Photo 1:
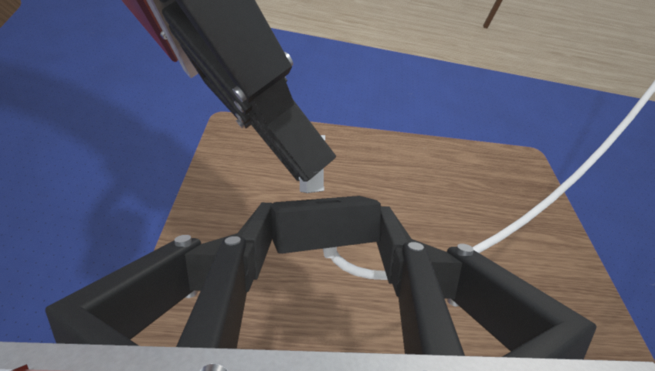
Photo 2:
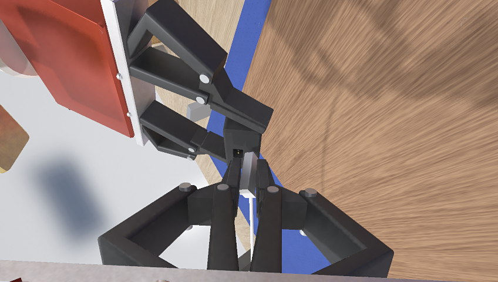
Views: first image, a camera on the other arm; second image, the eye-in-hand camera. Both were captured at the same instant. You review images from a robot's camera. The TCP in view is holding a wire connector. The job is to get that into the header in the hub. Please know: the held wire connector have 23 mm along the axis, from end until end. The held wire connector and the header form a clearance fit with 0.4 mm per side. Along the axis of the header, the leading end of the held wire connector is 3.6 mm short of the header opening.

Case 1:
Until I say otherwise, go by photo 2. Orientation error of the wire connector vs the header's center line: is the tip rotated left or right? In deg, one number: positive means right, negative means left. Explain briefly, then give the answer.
Tip at (252, 156)
20 mm back along its center line: (247, 188)
If it were straight, that would be at (249, 188)
The difference has a component of 1.9 px left
At about 1.9 px/mm, that's 1.9 / 1.9 = 1.0 mm
Its rear end leans asin(1.0 / 20) = 3° that way, so its tip points right
=> 3

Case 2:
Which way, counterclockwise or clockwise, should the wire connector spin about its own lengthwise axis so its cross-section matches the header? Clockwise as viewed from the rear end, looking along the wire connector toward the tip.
Clockwise

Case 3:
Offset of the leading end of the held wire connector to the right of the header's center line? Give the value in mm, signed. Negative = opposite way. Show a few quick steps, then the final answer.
Tip at (252, 156), header at (238, 153)
Gap along the axis ≈ 3.6 mm
Pushed straight in, it lands at (252, 150)
Its miss has a component of 14.2 px right
Scale that way ≈ 1.68 px/mm
Offset = 14.2 / 1.68 = 8.5 mm
=> 8.5

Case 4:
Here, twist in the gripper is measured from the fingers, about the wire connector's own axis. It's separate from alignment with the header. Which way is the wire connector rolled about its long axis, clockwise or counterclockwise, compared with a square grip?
Counterclockwise

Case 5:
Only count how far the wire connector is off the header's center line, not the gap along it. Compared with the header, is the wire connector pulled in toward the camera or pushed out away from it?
Pulled in

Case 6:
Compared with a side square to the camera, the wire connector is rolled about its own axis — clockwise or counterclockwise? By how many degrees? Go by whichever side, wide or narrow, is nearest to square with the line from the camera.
Unclear from this view: probably between 9 degrees counterclockwise and 39 degrees counterclockwise. I'd look again from closer, or from another side.

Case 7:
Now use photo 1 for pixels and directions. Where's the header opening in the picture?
(327, 201)

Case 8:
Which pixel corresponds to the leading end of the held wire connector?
(311, 191)

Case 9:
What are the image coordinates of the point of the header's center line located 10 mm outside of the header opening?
(326, 176)

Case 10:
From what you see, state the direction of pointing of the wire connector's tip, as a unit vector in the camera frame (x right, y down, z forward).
[0.02, 0.99, 0.13]

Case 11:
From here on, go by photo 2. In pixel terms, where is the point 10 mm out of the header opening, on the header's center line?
(236, 168)

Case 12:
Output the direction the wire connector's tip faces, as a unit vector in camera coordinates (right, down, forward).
[0.13, -0.81, 0.58]

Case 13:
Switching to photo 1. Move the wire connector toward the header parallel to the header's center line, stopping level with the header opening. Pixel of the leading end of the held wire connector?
(312, 200)
